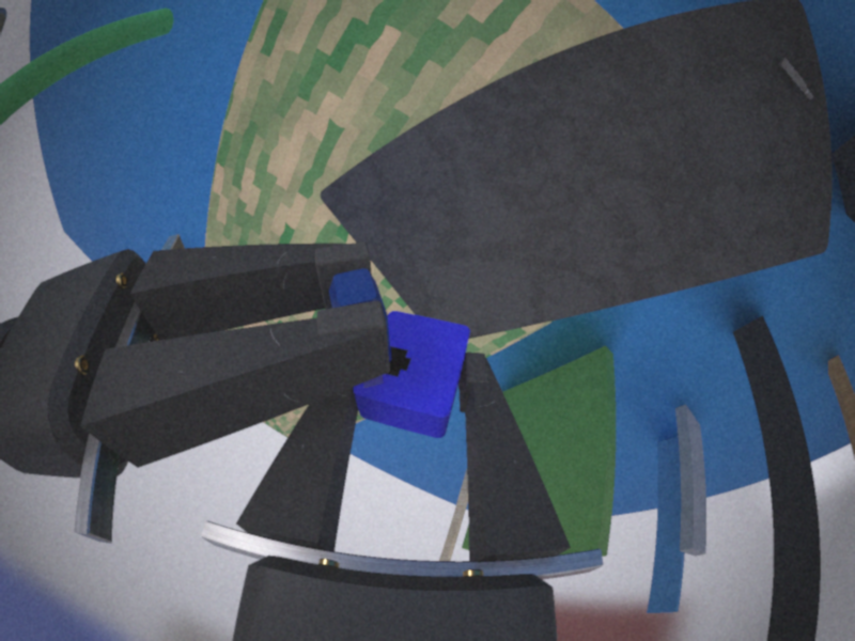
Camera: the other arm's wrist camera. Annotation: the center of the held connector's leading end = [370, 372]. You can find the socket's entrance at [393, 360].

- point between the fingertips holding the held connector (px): [377, 303]
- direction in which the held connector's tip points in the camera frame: [-0.02, 0.65, 0.76]
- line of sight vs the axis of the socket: 37°
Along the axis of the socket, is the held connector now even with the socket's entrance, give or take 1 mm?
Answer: yes
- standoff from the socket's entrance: 1 mm
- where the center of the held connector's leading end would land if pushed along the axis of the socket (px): [370, 373]
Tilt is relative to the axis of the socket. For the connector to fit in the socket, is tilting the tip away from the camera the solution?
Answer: No
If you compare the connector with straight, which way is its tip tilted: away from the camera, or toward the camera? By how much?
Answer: Away from the camera, 2 degrees
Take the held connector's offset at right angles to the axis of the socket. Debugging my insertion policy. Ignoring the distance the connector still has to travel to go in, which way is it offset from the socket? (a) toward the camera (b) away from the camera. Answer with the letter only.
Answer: a
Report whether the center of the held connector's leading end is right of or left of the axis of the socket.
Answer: left
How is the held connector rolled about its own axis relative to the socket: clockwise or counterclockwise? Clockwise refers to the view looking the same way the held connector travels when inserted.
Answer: counterclockwise
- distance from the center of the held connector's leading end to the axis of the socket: 10 mm
